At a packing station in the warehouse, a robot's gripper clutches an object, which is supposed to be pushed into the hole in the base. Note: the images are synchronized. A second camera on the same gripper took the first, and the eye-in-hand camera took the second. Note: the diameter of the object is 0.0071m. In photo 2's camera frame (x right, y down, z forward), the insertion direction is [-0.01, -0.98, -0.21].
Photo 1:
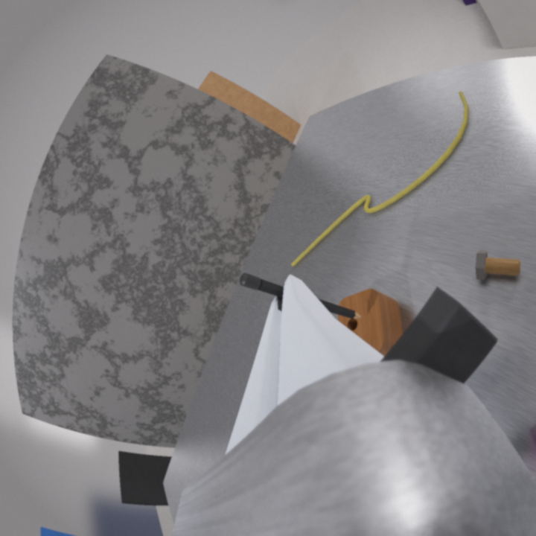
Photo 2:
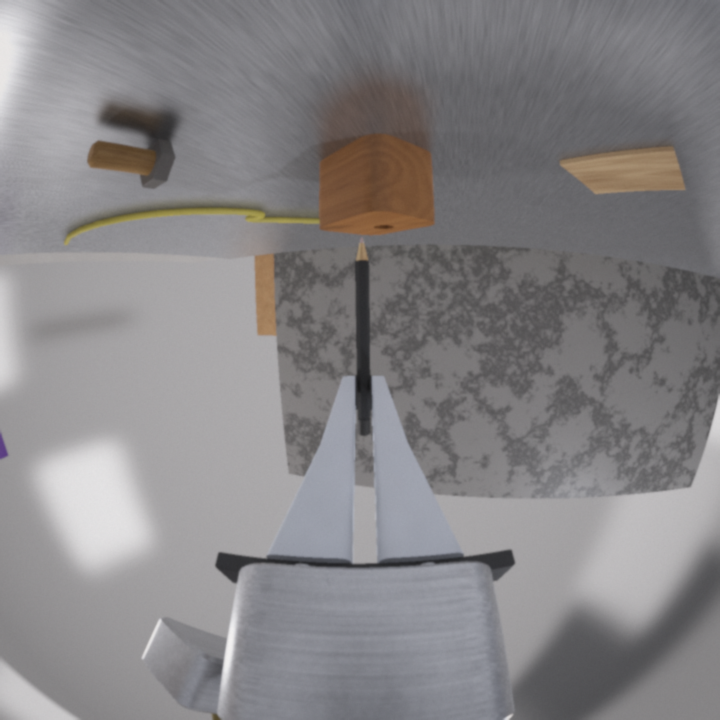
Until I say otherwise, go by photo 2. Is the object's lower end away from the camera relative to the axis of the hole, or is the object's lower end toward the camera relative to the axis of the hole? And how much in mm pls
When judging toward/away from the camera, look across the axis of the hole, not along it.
7.3 mm toward
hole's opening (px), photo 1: (352,324)
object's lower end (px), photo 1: (361,317)
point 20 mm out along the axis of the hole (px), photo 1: (337,320)
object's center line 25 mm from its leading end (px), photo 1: (341,311)
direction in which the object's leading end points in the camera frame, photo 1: [0.81, 0.31, 0.49]
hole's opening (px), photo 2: (383,227)
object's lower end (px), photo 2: (361,237)
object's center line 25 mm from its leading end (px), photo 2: (362,286)
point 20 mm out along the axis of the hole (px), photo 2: (384,264)
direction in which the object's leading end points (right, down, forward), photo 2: [-0.01, -0.98, -0.21]
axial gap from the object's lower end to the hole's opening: 6.7 mm
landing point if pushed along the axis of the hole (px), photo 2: (361,224)
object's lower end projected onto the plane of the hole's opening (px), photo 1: (365,318)

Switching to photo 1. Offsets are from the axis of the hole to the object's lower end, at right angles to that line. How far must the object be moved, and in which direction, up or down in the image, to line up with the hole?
7.4 mm down
